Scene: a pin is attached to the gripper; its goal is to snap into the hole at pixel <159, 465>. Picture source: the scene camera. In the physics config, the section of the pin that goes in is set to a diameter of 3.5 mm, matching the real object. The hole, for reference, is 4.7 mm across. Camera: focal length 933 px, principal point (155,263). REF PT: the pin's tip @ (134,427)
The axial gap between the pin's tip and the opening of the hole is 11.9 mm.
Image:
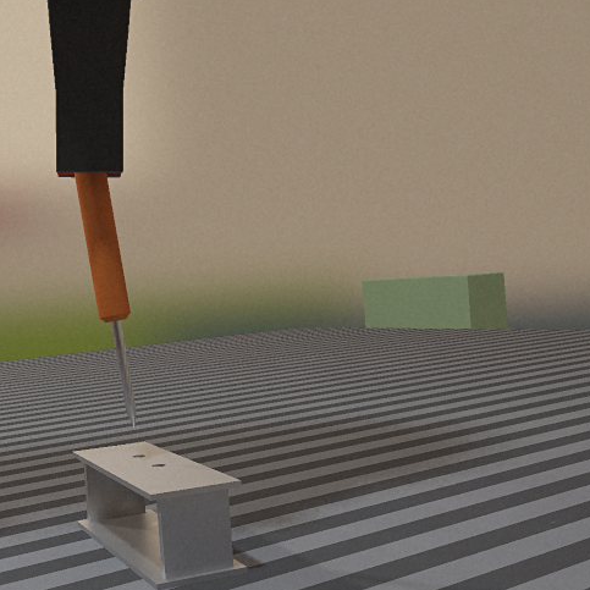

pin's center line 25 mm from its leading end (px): (121,355)
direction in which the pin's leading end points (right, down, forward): [0.17, 0.98, -0.07]
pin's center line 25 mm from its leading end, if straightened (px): (129,354)
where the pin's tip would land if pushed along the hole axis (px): (136,461)
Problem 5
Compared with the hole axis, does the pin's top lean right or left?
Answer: left
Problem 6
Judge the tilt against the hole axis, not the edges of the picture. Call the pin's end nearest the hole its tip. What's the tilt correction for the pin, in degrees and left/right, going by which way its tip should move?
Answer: 6° left
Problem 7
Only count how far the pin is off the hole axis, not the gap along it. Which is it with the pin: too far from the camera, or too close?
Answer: Too far from the camera, 9 mm.
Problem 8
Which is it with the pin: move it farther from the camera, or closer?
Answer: Move it closer to the camera, 9 mm.
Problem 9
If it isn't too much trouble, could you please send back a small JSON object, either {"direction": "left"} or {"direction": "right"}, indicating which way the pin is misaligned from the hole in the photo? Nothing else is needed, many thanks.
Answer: {"direction": "left"}
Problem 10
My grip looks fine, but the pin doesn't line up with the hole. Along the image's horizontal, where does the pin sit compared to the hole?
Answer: To the left of it.
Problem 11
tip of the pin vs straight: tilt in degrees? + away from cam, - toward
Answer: -3°
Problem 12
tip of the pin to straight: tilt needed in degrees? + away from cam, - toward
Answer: +3°
